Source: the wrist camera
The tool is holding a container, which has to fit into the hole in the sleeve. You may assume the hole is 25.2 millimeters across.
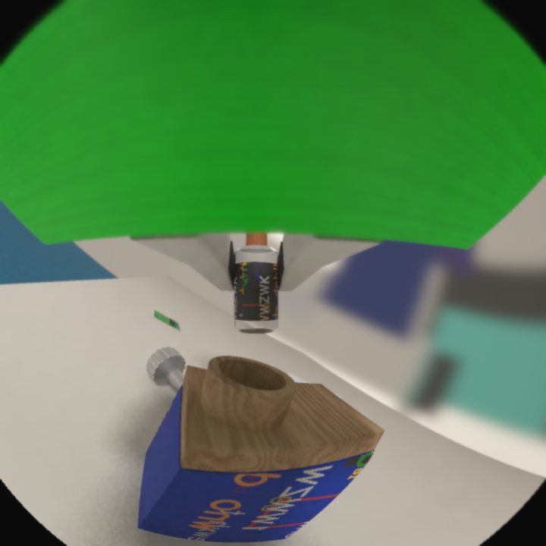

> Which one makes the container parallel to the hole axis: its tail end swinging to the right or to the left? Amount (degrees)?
right, 16°
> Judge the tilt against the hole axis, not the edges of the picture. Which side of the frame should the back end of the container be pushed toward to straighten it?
Right
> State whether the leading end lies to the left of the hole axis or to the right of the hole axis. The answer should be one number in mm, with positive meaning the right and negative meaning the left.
-3.8
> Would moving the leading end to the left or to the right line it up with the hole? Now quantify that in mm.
right, 3.8 mm
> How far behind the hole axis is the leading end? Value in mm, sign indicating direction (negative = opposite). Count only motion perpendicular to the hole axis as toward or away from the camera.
26.6
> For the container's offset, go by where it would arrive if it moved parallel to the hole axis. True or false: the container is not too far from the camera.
False
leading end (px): (256, 330)
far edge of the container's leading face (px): (257, 328)
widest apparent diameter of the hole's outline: 70 px
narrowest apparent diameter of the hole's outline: 25 px
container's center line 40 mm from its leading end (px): (256, 247)
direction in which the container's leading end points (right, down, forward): [0.00, 0.99, -0.11]
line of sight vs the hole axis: 69°
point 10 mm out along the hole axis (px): (260, 348)
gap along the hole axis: 11.2 mm
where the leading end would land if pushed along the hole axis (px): (249, 352)
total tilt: 16°
